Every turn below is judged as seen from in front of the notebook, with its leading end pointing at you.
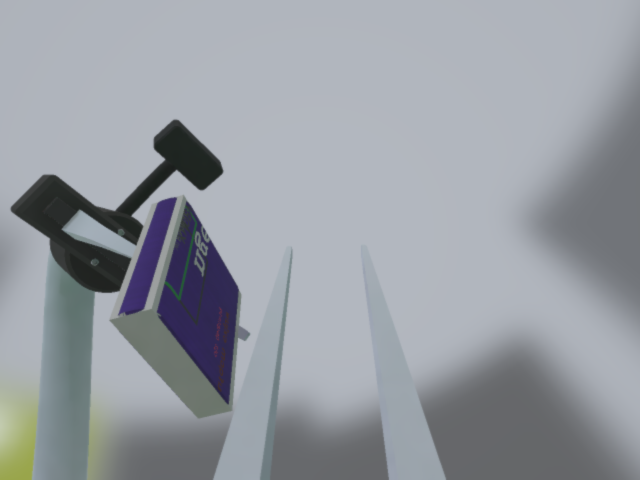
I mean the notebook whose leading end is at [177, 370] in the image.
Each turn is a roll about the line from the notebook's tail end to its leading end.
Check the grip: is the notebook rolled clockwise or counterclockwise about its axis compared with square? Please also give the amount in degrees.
clockwise, 18.7°
